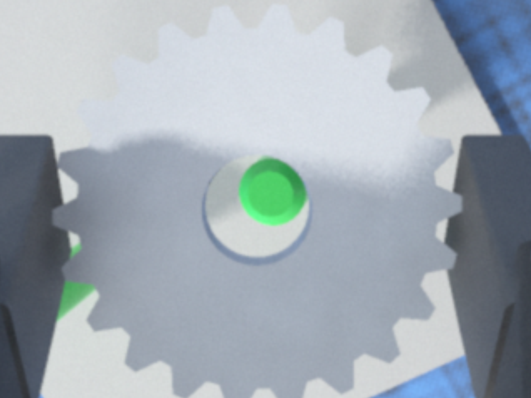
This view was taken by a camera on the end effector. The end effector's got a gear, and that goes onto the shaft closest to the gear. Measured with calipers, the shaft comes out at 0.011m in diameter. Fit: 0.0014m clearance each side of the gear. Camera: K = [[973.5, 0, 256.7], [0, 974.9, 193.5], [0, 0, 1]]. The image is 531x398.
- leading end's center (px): [257, 205]
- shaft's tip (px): [270, 194]
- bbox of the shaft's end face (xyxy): [247, 171, 293, 216]
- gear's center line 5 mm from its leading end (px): [257, 208]
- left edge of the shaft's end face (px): [247, 193]
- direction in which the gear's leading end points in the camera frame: [0.00, -0.06, 1.00]
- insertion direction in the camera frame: [0.18, -0.19, 0.97]
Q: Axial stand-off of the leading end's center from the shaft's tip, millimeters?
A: Unclear from nearly end-on: roughly 10 to 27 mm. A side view would help.
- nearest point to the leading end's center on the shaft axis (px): [240, 228]
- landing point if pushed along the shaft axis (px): [284, 174]
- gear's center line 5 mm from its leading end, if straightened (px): [250, 213]
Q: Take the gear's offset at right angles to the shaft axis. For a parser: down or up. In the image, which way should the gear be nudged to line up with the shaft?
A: down
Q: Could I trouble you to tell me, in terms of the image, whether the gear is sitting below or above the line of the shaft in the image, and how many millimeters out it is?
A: Above, 3 mm
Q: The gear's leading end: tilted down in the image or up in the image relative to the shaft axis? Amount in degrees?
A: 7.6 degrees down
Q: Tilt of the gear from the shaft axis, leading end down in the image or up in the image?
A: down
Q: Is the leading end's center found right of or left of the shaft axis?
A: right
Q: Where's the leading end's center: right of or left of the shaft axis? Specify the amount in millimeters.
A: 2 mm right
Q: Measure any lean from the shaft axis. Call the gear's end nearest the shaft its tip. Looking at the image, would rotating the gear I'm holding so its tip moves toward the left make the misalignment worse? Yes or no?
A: Yes
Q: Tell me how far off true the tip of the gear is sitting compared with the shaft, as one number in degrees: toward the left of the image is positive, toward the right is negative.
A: 10.3°
